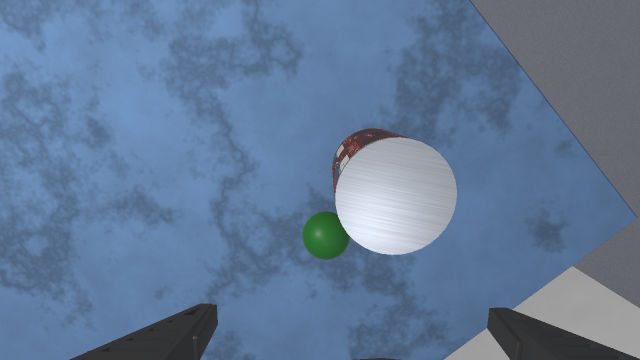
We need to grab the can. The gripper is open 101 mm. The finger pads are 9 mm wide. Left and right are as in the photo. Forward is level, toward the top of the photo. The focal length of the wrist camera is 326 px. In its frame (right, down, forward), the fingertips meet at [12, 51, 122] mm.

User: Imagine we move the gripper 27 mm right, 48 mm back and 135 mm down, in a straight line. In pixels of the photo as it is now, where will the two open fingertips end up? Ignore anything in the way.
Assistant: [308, 265] and [434, 267]

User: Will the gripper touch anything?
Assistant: No

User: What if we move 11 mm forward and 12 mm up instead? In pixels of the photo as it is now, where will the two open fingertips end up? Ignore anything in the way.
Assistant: [204, 305] and [508, 309]

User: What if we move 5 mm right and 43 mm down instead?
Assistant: [255, 262] and [456, 264]
